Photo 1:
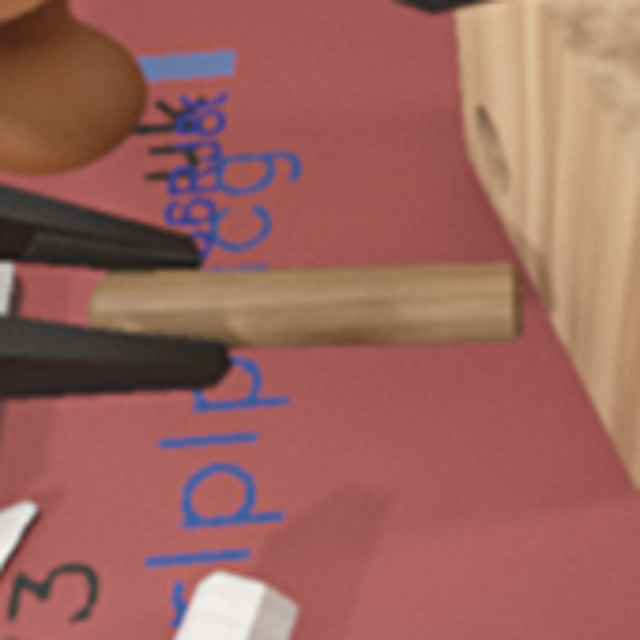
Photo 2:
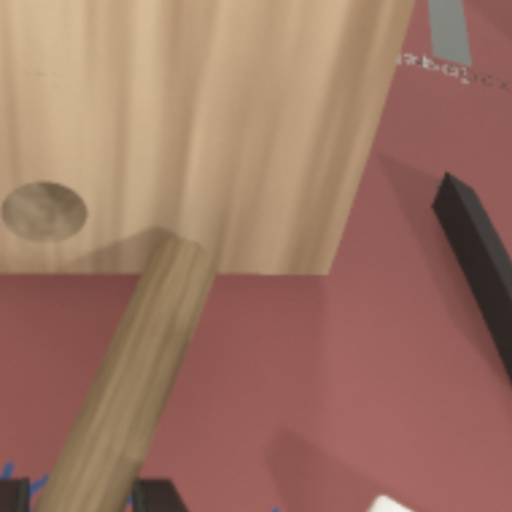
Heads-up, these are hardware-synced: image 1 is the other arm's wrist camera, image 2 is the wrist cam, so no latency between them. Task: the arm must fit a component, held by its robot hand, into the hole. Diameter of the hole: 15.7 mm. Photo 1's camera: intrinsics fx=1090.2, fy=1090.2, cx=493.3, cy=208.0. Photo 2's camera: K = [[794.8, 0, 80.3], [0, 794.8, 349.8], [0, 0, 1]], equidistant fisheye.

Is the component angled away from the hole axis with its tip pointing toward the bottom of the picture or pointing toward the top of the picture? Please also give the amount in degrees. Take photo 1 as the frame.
17 degrees down
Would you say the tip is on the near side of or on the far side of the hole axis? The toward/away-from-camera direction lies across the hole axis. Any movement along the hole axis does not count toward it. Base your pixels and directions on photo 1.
Near side
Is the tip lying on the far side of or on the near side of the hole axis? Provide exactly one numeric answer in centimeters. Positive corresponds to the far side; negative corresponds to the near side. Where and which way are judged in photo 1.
-1.0
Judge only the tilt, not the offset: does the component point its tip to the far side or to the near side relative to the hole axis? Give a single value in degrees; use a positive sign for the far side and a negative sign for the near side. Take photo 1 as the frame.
-13
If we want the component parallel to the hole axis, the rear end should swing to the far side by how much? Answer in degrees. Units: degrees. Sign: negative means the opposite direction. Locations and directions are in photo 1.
-13
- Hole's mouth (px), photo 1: (492,149)
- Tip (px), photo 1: (522,301)
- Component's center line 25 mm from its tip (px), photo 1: (361,305)
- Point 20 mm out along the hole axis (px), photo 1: (378,187)
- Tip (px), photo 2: (186,257)
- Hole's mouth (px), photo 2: (44,213)
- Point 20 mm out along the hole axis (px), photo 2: (40,298)
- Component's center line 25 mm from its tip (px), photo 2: (142,362)
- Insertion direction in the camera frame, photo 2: [0.00, -0.81, 0.59]
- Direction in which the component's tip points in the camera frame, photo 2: [0.37, -0.76, 0.54]
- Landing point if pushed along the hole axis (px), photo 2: (183,235)
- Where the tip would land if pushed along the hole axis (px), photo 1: (555,289)
